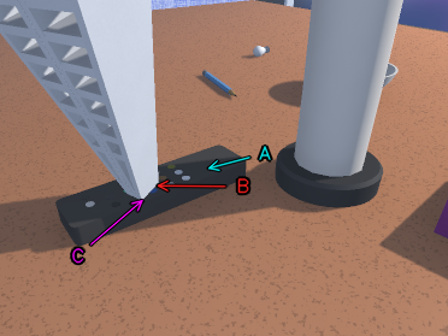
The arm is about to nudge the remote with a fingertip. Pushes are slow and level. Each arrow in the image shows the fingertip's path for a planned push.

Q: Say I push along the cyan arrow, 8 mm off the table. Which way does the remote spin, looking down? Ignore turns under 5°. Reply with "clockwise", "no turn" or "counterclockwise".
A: no turn
